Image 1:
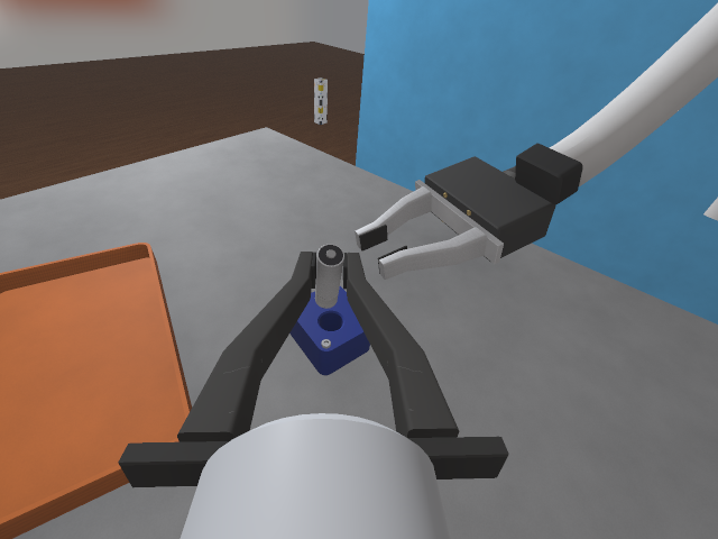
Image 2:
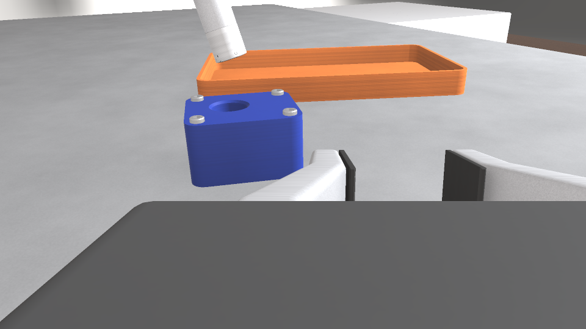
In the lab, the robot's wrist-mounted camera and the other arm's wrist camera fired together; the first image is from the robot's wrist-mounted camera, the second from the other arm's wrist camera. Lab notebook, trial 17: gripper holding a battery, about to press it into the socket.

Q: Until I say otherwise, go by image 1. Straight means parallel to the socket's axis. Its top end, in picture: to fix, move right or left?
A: left

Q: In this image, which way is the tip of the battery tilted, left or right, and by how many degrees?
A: Left, 2.3 degrees

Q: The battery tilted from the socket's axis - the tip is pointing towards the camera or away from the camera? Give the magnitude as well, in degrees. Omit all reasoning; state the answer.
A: away, 16.7°

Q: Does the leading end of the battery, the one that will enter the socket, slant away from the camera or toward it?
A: away

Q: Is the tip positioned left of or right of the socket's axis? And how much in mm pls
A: left, 3.8 mm

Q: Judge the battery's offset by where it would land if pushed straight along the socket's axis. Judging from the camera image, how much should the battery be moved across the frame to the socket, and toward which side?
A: 3.8 mm toward the right
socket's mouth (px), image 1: (331, 320)
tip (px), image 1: (326, 298)
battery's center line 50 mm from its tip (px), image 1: (330, 254)
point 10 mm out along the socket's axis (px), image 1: (331, 311)
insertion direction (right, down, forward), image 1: [-0.08, 0.75, 0.66]
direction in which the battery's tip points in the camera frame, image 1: [-0.13, 0.52, 0.84]
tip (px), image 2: (231, 58)
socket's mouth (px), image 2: (229, 105)
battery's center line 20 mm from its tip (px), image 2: (215, 12)
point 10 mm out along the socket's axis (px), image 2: (227, 83)
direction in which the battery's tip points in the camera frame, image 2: [0.30, 0.90, 0.32]
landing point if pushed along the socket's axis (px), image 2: (235, 103)
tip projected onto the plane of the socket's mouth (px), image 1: (325, 319)

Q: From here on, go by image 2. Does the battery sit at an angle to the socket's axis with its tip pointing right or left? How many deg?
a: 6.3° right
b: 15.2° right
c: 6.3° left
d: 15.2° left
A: b

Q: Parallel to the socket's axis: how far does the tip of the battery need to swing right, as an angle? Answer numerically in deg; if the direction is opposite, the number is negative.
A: -15.2
